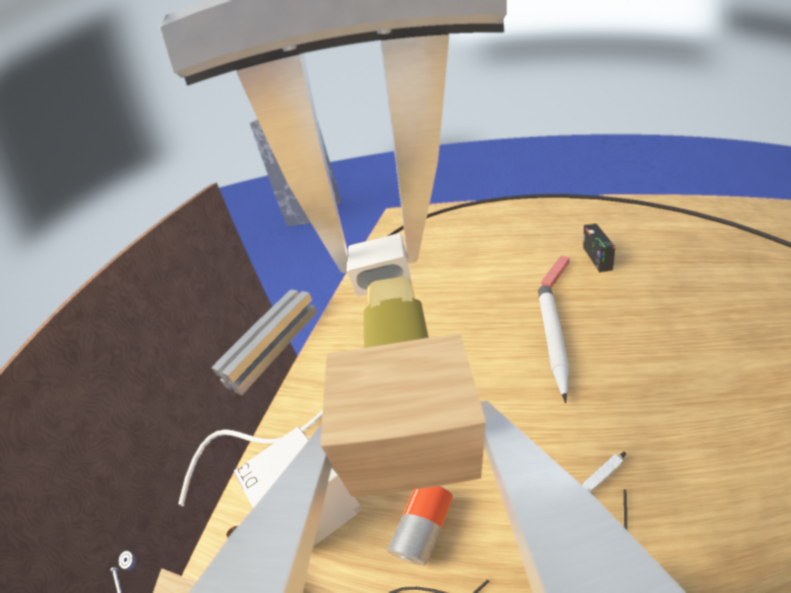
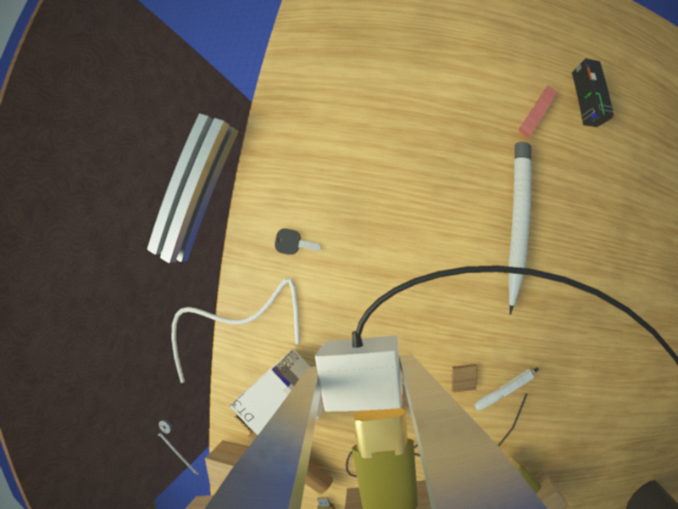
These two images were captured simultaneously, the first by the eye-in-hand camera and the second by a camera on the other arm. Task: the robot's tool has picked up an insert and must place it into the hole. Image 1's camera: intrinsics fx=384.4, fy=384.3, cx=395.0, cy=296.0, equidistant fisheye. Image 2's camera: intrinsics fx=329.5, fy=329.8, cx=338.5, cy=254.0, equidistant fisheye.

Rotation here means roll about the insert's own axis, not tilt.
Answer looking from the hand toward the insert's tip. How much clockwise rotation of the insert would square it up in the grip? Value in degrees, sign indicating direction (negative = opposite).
0
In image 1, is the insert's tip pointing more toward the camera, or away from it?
Away
